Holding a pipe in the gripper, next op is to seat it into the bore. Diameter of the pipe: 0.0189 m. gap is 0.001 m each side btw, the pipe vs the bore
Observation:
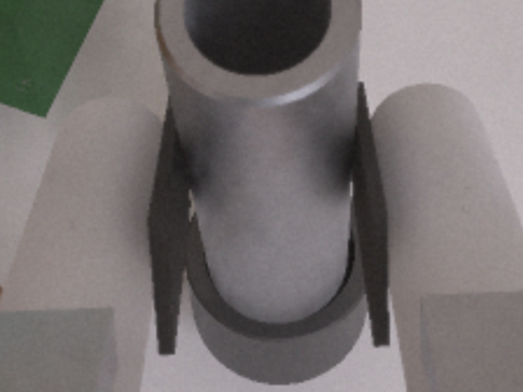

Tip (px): (277, 255)

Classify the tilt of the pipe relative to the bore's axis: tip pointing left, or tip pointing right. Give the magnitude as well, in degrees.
1° right
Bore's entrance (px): (279, 249)
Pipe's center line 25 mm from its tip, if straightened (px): (276, 179)

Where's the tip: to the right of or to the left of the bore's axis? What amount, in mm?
0.3 mm left
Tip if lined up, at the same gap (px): (279, 242)

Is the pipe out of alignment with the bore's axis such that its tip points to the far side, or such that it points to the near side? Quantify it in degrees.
4° to the far side

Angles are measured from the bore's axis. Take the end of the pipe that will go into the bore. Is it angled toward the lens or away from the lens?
Away from the lens
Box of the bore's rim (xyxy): [203, 180, 355, 322]

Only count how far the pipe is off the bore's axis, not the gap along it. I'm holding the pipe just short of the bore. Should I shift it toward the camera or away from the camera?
I should shift it away from the camera.

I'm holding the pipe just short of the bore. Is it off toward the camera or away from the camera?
It's off toward the camera.
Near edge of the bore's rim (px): (280, 322)
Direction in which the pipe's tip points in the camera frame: [0.04, 0.42, 0.91]
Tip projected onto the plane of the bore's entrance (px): (277, 261)
